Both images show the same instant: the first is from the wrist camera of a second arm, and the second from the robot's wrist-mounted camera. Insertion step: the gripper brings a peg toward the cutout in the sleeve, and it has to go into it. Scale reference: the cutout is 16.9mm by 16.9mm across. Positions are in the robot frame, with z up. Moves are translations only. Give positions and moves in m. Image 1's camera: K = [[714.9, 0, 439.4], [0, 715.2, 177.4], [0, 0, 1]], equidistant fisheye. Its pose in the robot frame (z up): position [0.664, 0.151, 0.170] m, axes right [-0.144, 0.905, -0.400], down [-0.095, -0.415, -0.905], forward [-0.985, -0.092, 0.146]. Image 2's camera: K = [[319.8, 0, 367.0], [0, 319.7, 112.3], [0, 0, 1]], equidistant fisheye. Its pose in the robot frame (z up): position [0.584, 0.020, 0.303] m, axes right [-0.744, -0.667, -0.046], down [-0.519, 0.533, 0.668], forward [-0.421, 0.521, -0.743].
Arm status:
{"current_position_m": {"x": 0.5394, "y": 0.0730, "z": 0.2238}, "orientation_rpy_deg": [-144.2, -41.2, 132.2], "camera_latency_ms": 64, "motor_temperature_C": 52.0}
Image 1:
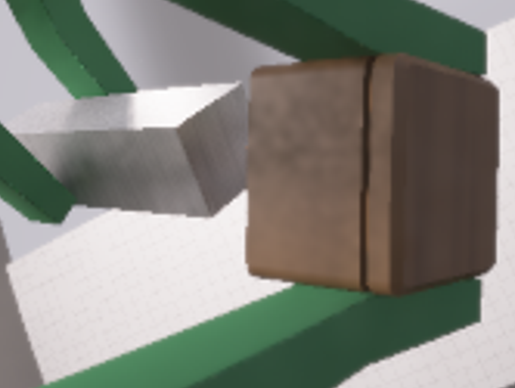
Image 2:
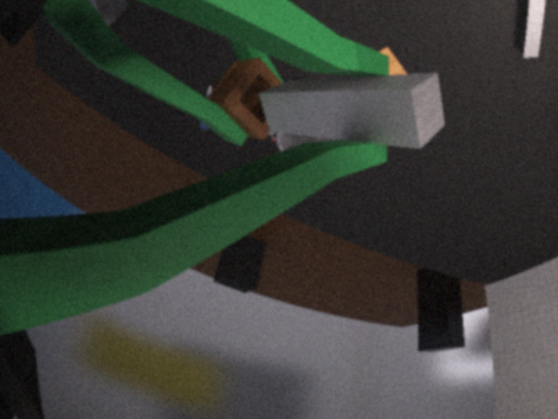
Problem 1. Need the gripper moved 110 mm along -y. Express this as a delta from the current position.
{"x": 0.0000, "y": -0.1100, "z": 0.0000}
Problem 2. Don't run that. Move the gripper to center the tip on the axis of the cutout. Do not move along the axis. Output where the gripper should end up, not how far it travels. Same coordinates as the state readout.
{"x": 0.5391, "y": 0.0714, "z": 0.2206}
